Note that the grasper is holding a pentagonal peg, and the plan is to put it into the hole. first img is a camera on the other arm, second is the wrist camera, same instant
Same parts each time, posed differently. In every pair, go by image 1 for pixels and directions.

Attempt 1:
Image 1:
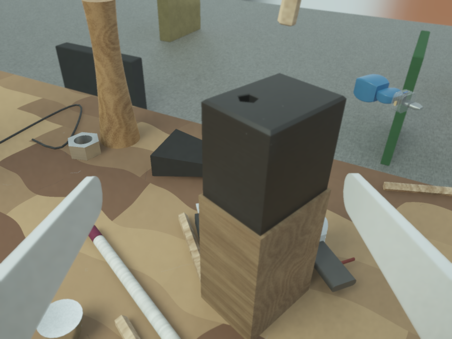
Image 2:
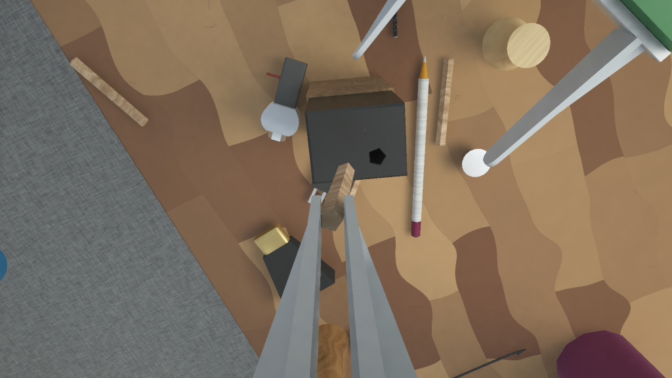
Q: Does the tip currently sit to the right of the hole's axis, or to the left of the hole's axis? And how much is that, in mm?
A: right, 12 mm
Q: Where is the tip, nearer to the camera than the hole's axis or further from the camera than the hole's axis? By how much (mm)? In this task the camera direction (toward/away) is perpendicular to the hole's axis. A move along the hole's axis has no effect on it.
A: further, 10 mm
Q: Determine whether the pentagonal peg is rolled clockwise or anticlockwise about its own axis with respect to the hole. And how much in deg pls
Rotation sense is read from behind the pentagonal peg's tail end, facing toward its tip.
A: clockwise, 2°
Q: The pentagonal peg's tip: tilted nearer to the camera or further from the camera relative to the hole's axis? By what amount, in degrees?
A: nearer, 2°
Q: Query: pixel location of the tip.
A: (286,24)
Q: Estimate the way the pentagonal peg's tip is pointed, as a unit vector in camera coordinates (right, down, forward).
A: [-0.15, 0.82, 0.55]

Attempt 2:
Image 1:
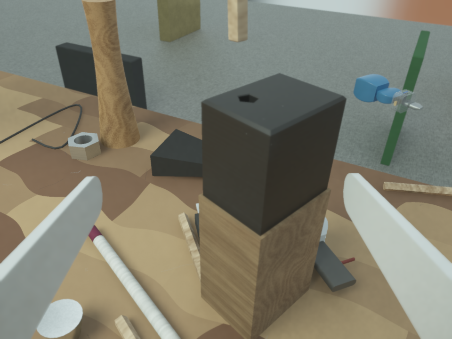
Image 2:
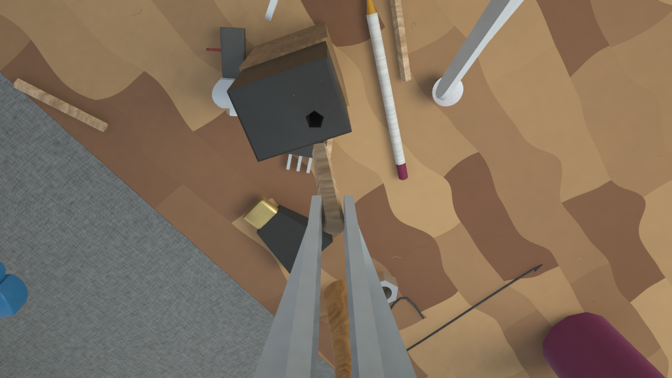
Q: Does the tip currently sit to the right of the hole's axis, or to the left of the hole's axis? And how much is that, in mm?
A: left, 5 mm
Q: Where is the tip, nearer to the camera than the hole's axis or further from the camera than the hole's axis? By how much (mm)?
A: further, 4 mm
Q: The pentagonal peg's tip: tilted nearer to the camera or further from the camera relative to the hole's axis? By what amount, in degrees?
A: further, 2°
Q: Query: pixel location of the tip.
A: (238,39)
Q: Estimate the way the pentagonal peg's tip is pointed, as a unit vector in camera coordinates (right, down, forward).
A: [0.03, 0.80, 0.60]
